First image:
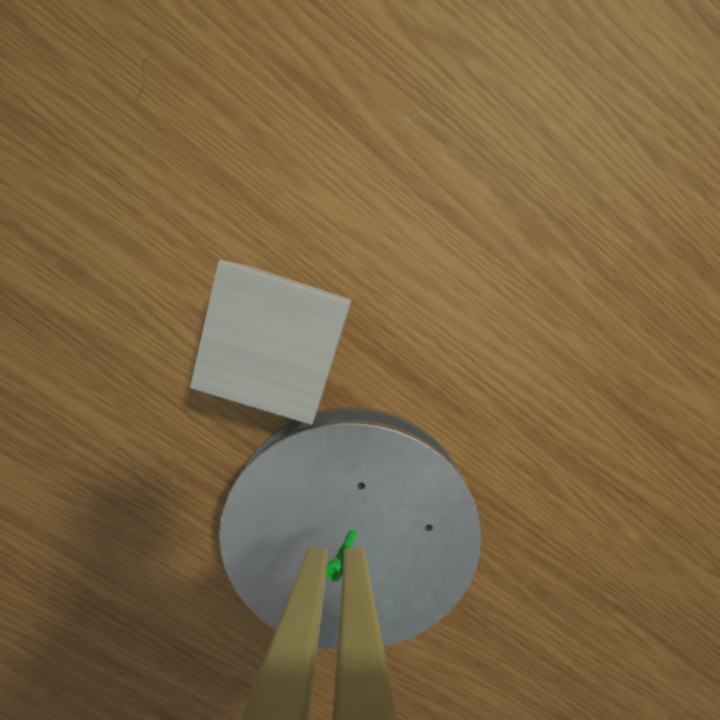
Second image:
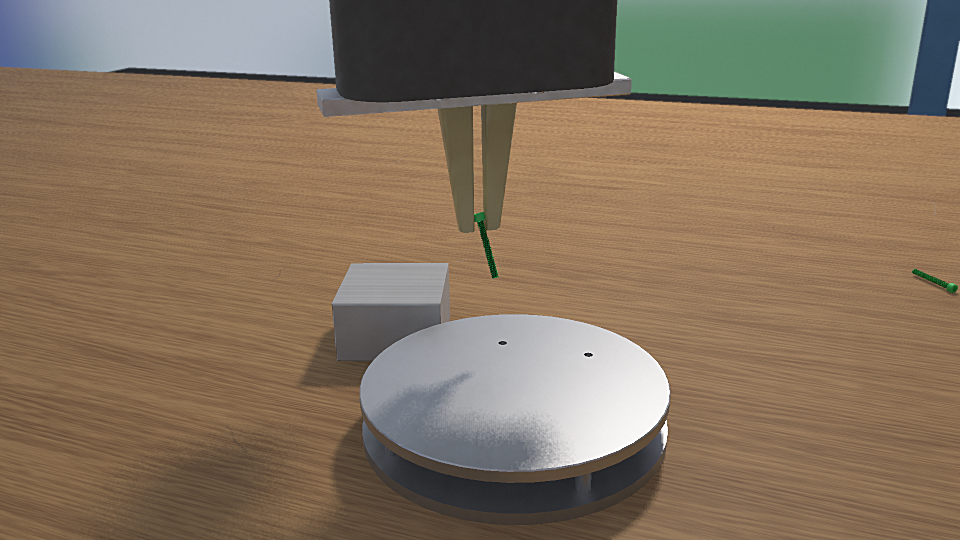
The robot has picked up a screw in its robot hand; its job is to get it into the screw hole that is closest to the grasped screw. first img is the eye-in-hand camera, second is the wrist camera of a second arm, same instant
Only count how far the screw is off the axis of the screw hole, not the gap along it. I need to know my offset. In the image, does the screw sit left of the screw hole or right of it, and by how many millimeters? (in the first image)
Left of it, 2.6 mm
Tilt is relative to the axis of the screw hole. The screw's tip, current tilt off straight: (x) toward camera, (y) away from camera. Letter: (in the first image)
y
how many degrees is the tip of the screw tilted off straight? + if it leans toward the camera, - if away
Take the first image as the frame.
-16°
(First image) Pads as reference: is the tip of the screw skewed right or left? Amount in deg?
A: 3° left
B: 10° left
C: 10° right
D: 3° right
C
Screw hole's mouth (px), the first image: [361, 486]
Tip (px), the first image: [352, 533]
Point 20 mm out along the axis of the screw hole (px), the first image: [361, 517]
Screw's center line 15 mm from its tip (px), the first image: [342, 554]
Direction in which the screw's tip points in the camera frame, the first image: [0.17, 0.06, 0.98]
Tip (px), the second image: [495, 277]
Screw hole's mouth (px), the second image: [502, 342]
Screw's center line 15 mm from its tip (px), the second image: [485, 240]
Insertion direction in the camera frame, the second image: [0.02, 0.93, 0.38]
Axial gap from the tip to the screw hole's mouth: 28.5 mm
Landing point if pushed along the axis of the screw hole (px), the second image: [496, 344]
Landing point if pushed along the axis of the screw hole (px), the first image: [354, 486]
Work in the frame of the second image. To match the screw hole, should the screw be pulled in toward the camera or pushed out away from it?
Pushed out
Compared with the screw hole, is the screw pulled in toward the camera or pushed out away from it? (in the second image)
Pulled in
